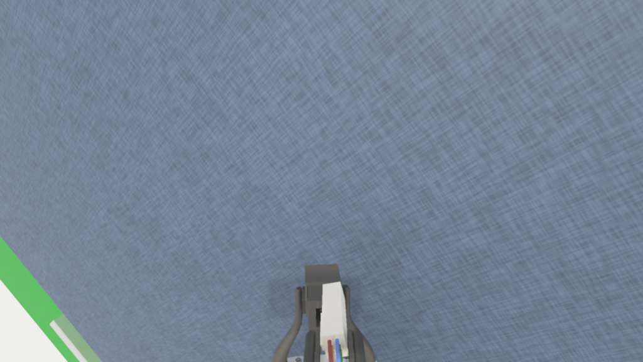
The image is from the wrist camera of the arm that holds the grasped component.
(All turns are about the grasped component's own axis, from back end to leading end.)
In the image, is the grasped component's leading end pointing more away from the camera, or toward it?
Away
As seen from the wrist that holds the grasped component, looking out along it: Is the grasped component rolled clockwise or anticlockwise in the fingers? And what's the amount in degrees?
Anticlockwise, 11 degrees
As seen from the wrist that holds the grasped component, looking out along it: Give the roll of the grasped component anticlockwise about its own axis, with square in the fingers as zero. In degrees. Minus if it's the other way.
11
